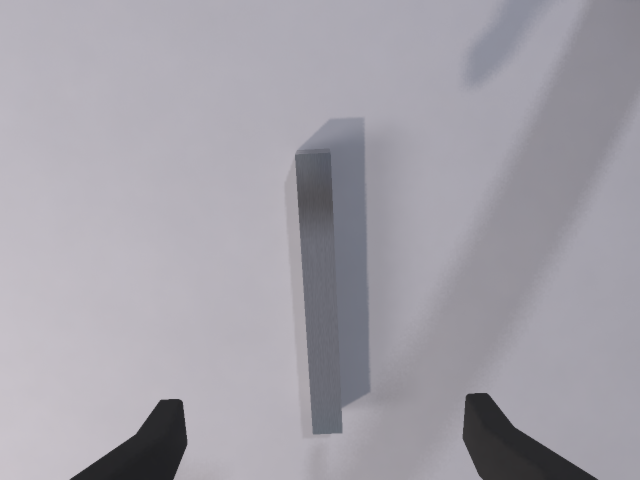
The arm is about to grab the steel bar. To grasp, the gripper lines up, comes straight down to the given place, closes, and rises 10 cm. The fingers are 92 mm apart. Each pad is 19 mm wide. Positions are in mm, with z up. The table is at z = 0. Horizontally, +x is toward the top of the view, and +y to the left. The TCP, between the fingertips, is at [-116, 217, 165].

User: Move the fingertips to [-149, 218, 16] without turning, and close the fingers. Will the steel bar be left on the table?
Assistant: No.
